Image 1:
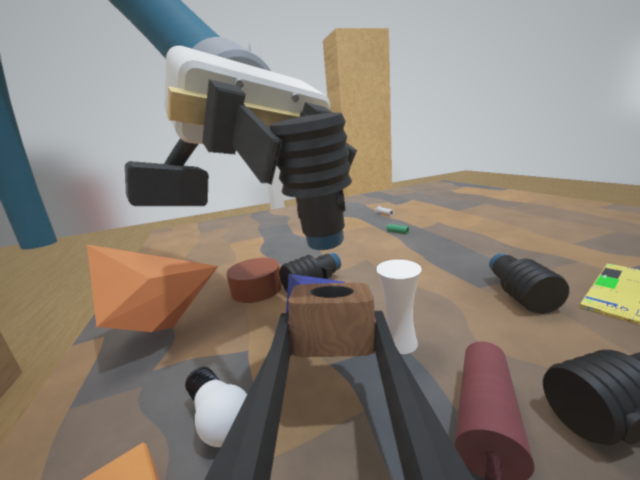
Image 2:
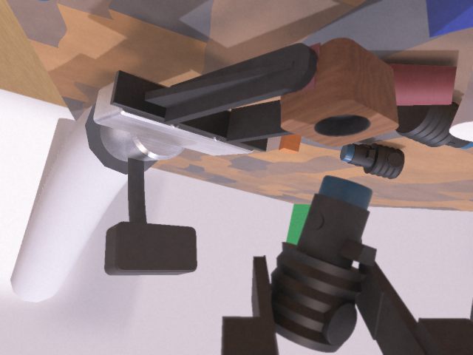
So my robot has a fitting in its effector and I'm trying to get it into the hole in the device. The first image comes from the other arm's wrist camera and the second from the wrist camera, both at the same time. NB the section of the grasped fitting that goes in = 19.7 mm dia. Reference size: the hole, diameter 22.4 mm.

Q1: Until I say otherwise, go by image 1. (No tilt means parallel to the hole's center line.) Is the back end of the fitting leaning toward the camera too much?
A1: Yes
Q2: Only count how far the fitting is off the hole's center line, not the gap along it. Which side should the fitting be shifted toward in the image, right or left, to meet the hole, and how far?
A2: Right, 2.4 mm
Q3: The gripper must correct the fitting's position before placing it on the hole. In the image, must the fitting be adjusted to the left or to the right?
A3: To the right
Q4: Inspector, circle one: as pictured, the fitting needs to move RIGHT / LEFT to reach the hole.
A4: Right
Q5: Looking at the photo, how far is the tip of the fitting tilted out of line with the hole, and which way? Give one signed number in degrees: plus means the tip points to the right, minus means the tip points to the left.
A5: 6°
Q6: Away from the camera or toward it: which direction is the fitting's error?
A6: Away from the camera.
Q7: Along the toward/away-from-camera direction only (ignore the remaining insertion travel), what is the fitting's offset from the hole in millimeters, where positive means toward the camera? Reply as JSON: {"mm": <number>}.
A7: {"mm": -3.3}
